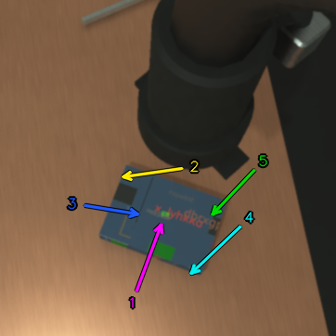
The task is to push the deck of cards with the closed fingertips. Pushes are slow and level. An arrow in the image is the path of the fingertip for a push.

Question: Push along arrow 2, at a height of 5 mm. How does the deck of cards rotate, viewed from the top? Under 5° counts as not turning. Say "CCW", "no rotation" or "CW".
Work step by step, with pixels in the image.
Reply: The push goes from (181, 168) to (123, 176).
In the image, it goes mostly left.
The center of mass is at (163, 219).
The push's line passes above the center of mass.
Pushing left, above the center of mass, turns it counterclockwise.
Answer: CCW
